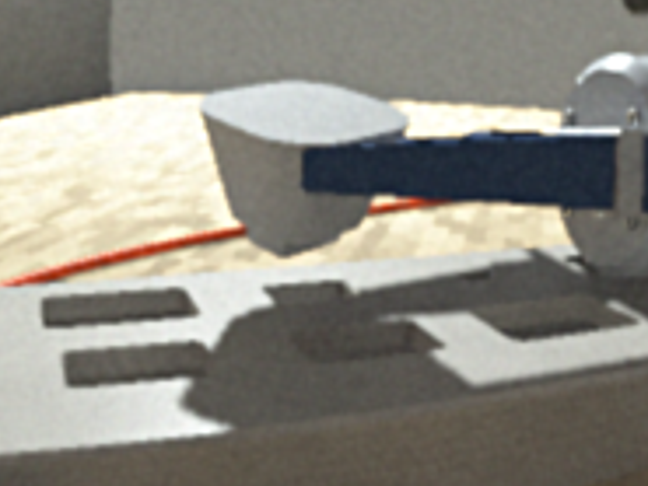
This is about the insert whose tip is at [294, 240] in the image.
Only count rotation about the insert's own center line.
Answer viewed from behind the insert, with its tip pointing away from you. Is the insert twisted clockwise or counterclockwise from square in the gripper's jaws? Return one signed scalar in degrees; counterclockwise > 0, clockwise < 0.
31
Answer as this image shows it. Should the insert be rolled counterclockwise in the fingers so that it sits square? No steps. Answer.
No
